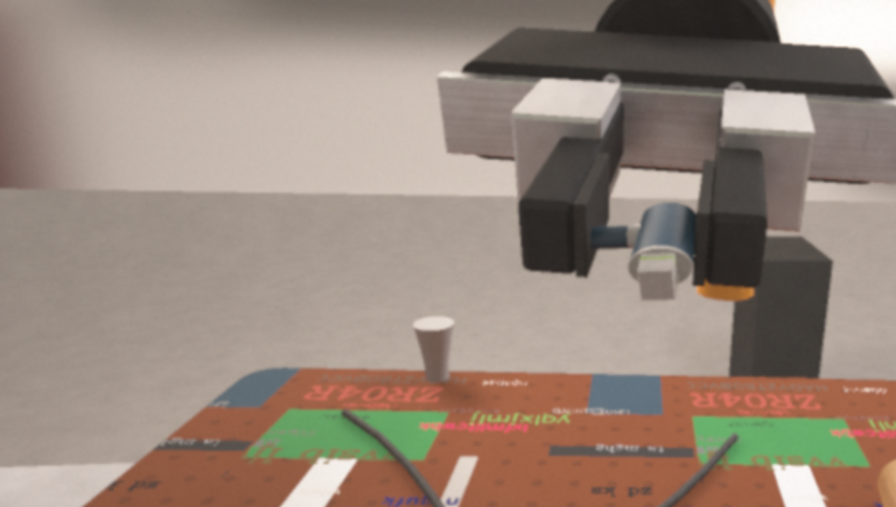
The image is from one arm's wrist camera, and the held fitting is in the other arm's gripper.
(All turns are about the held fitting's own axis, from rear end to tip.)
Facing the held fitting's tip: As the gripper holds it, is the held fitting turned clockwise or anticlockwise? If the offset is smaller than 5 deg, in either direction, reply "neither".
Anticlockwise

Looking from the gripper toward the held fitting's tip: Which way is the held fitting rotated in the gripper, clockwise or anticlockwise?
Clockwise
